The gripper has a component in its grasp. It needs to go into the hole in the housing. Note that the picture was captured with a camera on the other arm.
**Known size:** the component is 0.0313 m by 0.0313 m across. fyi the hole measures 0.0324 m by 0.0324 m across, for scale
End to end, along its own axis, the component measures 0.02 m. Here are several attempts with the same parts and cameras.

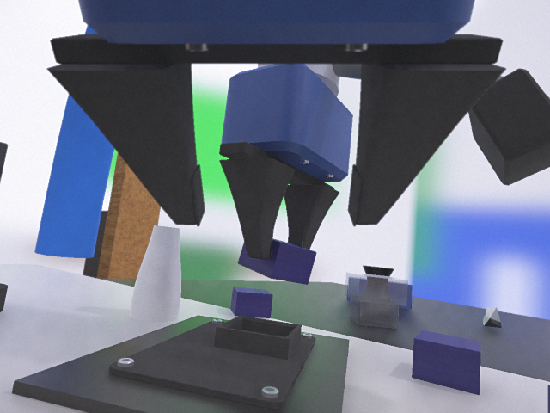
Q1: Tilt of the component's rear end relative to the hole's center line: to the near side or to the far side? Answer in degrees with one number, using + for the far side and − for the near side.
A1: -3

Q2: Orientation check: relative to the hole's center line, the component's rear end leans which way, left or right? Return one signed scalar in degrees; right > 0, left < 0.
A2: 10

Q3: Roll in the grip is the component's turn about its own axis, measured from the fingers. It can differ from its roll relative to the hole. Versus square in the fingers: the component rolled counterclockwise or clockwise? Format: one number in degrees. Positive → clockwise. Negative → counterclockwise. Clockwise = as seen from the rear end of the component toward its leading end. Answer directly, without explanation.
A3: 16

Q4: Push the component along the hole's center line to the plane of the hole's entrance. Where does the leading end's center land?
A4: [267, 321]

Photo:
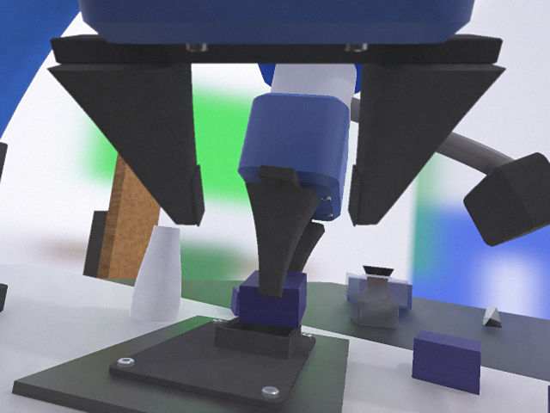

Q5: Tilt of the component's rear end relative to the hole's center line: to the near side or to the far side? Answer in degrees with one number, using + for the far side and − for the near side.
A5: -12

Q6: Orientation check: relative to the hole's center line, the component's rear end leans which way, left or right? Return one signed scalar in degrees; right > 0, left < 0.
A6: -6

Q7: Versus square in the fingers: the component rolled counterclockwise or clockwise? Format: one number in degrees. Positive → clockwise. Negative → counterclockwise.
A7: 1

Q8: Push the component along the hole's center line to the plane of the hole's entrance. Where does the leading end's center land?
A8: [273, 327]

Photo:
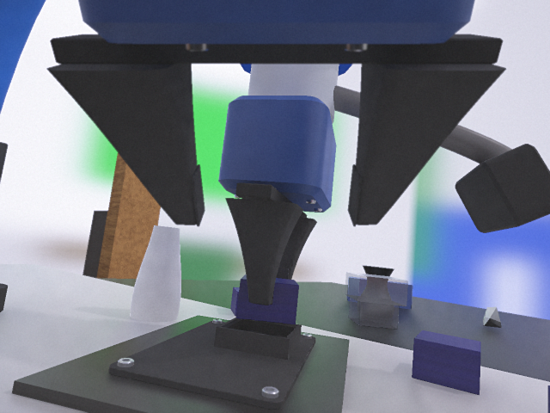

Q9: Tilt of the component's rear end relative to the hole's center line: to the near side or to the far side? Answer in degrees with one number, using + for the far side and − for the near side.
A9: 0

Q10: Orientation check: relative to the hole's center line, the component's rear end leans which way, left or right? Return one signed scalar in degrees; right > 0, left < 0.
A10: 0

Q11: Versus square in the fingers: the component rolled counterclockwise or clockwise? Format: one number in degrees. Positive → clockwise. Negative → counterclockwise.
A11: -14

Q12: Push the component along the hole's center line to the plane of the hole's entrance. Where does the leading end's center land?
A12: [264, 325]

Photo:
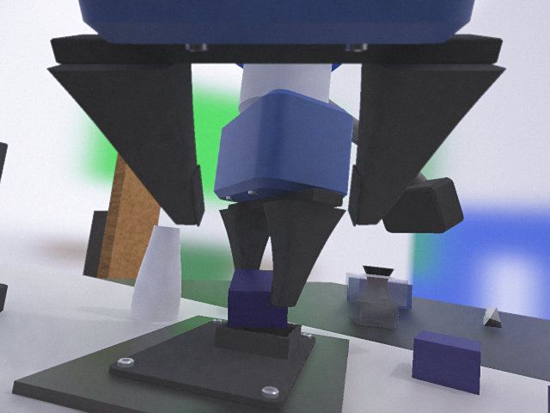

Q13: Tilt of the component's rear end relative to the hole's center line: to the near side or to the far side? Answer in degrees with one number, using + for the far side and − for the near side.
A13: -17

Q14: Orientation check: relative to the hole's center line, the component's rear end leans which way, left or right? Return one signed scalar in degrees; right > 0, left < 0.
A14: -4

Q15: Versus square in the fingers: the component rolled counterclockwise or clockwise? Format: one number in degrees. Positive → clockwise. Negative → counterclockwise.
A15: 27

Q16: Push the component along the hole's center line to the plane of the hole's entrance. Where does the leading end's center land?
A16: [257, 324]

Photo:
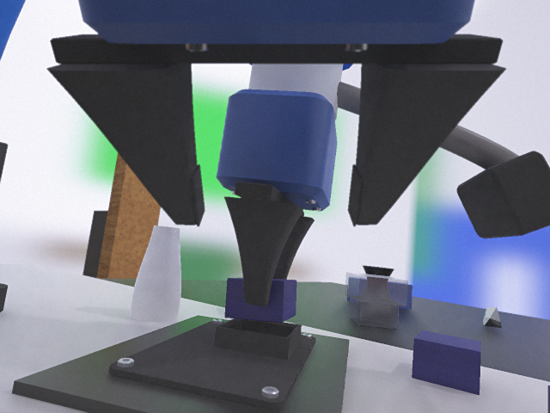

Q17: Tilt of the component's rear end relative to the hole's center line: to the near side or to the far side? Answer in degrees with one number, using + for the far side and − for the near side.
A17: 3

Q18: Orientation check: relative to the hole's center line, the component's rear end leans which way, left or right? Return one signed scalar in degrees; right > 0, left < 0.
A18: -4

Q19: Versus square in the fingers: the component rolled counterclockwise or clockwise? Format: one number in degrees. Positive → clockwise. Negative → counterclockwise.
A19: 4

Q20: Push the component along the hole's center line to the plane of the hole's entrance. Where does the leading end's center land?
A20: [261, 326]

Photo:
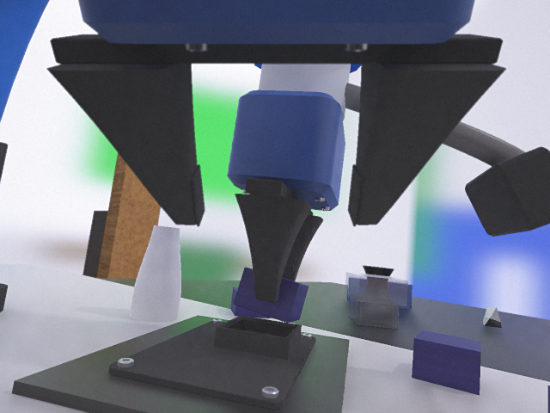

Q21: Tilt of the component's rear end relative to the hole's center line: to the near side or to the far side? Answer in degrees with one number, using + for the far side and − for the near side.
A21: 3

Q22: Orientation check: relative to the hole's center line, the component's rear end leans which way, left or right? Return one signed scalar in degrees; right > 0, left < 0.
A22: 11

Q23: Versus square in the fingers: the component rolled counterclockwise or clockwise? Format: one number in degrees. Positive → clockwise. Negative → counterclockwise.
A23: 3

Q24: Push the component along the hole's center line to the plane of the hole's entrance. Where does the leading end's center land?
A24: [266, 326]

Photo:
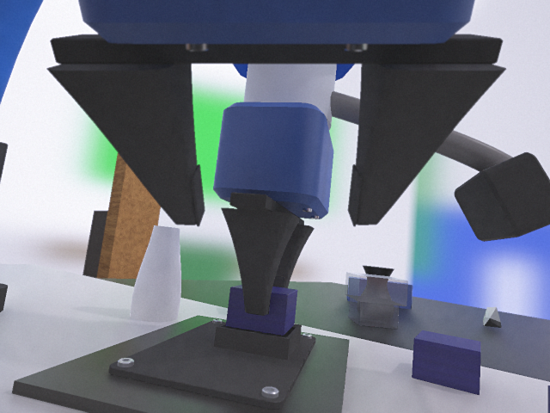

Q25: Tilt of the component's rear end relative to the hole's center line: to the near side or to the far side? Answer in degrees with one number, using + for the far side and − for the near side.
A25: 0

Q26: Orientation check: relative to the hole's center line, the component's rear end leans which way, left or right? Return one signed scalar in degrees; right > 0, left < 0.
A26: 0

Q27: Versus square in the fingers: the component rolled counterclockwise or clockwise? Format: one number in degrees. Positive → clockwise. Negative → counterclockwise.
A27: 0

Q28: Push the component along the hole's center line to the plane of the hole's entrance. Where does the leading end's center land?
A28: [261, 325]

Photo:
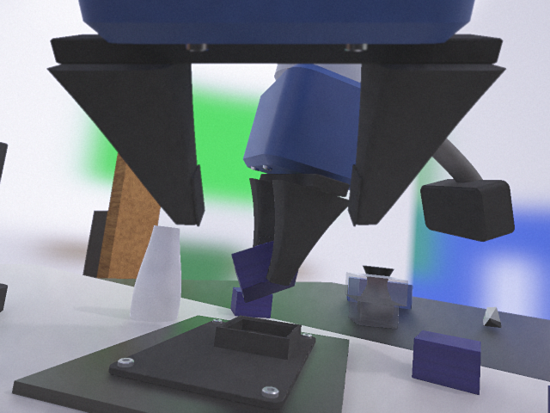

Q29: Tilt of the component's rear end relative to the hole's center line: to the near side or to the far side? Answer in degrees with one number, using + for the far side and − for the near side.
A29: 22

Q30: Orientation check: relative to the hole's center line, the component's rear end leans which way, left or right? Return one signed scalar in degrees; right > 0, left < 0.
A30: -25

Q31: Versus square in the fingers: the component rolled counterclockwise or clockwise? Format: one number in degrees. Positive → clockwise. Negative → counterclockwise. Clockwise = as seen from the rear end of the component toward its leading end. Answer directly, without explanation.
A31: 3

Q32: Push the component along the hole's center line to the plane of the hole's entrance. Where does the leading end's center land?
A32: [266, 327]
